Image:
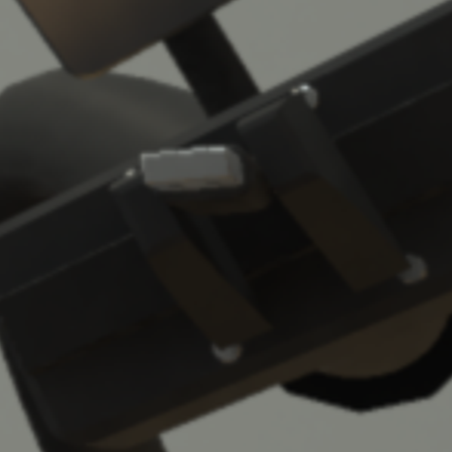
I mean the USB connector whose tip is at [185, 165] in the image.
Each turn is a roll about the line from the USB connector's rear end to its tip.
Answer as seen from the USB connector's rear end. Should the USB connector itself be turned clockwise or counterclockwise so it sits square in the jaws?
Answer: Clockwise
